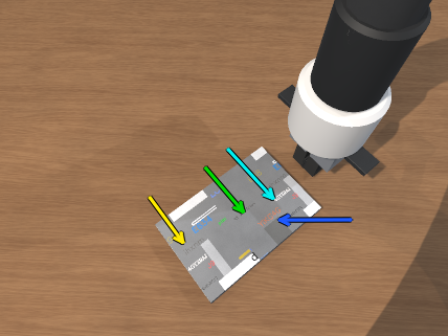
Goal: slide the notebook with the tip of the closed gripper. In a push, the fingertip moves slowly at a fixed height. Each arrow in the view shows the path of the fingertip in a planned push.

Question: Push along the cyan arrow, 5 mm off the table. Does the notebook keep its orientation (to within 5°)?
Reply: No.
